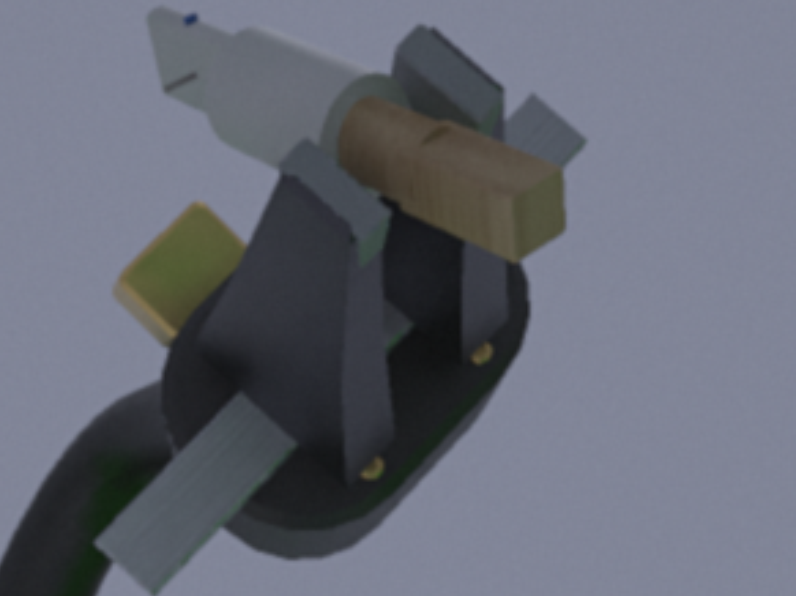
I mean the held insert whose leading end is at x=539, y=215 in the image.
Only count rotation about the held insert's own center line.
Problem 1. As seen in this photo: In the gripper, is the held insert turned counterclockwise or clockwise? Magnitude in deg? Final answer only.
19.2° clockwise

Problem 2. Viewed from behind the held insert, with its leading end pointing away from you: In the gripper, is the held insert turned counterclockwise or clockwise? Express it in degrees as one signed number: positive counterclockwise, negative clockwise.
19.2

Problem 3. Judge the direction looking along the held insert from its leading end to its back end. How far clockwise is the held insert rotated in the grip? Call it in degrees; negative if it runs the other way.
19.2
